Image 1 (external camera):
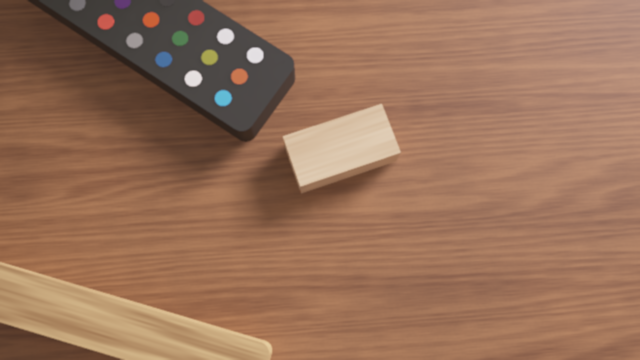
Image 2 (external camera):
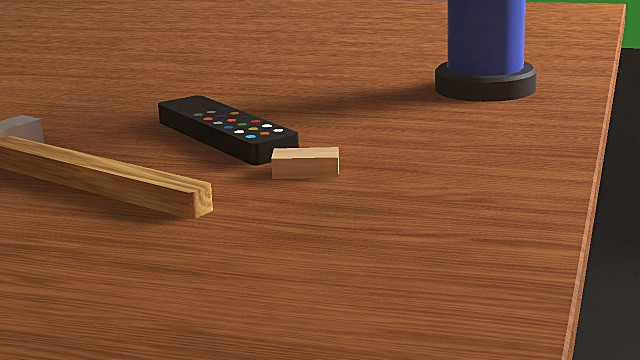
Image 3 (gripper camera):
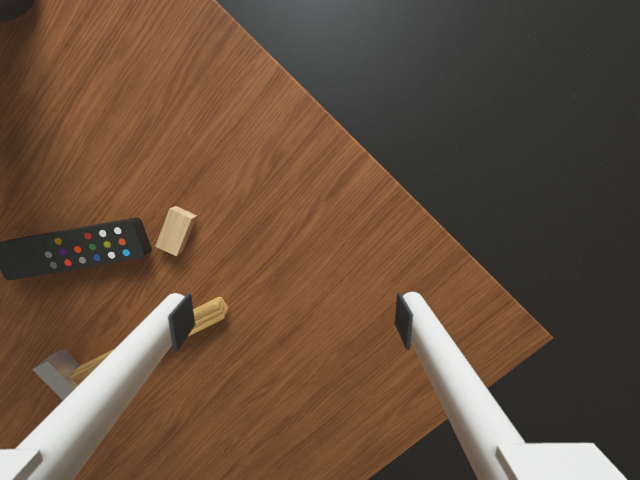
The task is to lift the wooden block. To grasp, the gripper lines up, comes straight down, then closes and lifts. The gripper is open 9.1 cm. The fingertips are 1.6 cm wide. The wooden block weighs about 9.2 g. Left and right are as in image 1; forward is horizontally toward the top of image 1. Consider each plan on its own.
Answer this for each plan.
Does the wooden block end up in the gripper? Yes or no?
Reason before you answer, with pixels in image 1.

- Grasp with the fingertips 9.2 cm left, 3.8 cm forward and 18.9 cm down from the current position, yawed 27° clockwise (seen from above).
Open fingertips: (348, 157) and (424, 359)
Their height above the table: 0.5 cm
Way in: a finger hits the wooden block at (347, 150).
Answer: No

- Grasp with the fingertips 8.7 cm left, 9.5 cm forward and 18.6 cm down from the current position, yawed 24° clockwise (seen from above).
Open fingertips: (353, 36) and (435, 219)
Their height above the table: 0.9 cm
Way in: clear.
The fingers overlap it by 0.6 cm from their tips.
Width at the pads: 2.2 cm
Once gripped, the pads press on it head-on.
Weight: about 9.2 g
Center of mass: (340, 149), 2.1 cm horizontally from the middle of where it's gripped
The pads can hold that.
Answer: Yes

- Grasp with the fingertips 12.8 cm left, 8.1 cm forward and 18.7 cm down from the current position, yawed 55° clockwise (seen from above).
Open fingertips: (284, 259) and (317, 61)
Their height above the table: 0.7 cm
Way in: clear.
The fingers overlap it by 0.8 cm from their tips.
Width at the pads: 2.9 cm
Once gripped, the pads press on it about 10° from head-on.
Weight: about 9.2 g
Center of mass: (340, 149), 1.7 cm horizontally from the middle of where it's gripped
The pads can hold that.
Answer: Yes

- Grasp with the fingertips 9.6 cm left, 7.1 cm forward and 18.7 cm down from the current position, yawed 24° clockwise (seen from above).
Open fingertips: (333, 88) and (415, 278)
Their height above the table: 0.7 cm
Way in: clear.
The fingers overlap it by 0.7 cm from their tips.
Width at the pads: 2.3 cm
Once gripped, the pads press on it head-on.
Weight: about 9.2 g
Center of mass: (340, 149), 0.8 cm horizontally from the middle of where it's gripped
The pads can hold that.
Answer: Yes
